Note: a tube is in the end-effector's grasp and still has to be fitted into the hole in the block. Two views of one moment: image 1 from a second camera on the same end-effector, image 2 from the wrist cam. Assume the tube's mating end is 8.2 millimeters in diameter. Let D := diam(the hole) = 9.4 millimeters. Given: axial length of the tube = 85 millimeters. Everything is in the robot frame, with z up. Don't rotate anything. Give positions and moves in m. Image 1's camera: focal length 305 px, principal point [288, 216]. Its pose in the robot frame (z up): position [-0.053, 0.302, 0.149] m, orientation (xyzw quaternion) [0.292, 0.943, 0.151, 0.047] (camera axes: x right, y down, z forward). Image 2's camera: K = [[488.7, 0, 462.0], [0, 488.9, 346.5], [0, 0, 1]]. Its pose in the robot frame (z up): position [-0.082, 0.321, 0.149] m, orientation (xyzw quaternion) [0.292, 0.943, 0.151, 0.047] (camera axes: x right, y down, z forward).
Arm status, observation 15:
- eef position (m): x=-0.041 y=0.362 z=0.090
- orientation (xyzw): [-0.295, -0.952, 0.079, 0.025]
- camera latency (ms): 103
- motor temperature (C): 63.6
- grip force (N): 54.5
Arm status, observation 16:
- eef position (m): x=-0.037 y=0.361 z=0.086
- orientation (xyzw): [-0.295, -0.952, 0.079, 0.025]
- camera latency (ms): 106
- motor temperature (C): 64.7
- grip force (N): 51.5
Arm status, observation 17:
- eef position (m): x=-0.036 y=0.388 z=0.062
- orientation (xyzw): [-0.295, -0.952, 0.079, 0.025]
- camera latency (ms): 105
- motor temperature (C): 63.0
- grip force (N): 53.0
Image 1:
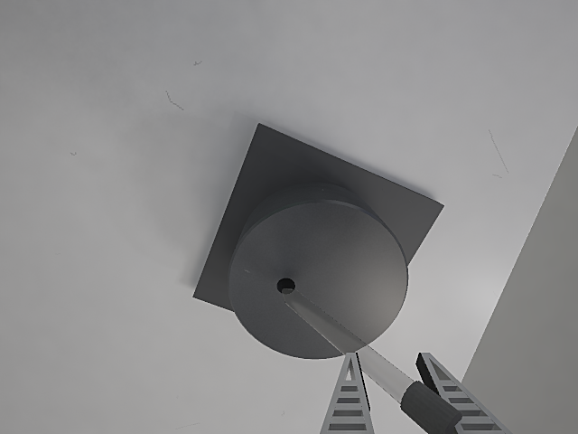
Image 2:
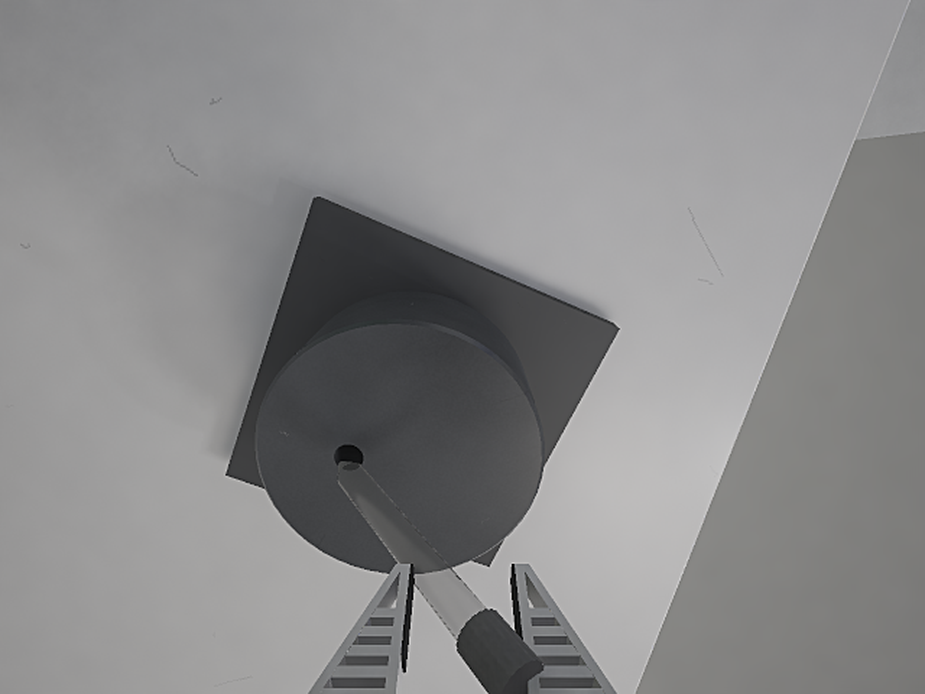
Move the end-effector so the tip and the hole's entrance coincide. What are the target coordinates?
x=-0.037 y=0.389 z=0.058
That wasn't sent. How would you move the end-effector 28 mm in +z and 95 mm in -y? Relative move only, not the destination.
x=0.000 y=-0.095 z=0.028
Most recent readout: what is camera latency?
105 ms
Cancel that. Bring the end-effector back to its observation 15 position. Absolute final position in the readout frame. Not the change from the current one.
x=-0.041 y=0.362 z=0.090
